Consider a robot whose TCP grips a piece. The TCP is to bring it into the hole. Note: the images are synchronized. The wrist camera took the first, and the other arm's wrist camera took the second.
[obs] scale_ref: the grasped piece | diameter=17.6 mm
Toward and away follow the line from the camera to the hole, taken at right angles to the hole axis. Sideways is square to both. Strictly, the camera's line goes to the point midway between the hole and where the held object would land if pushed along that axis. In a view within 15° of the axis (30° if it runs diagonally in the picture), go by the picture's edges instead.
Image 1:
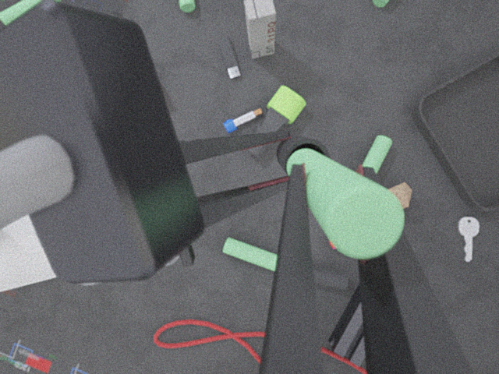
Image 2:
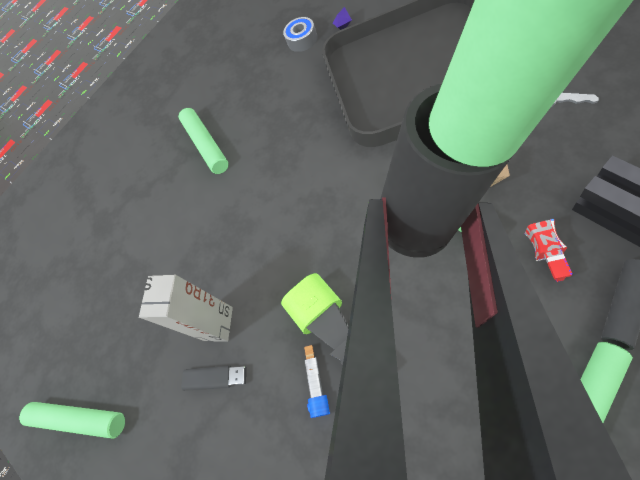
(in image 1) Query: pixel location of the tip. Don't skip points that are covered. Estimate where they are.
(304, 166)
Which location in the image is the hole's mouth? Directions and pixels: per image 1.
(307, 162)
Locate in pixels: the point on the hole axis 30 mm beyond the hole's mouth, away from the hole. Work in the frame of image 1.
(320, 171)
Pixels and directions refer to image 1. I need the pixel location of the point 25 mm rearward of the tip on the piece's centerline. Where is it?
(314, 176)
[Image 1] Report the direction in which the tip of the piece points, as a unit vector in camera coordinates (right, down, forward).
[0.01, -0.21, 0.98]
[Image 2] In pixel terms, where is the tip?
(473, 130)
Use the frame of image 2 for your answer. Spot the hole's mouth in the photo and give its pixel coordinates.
(461, 124)
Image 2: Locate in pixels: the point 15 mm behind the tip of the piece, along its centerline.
(506, 71)
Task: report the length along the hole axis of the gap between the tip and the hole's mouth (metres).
0.000 m
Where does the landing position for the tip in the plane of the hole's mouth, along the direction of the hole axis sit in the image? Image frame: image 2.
(472, 131)
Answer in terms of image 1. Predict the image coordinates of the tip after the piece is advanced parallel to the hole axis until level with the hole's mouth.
(304, 166)
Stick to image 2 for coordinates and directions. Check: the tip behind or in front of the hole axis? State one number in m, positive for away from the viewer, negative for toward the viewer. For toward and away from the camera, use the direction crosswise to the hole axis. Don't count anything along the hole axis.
0.000
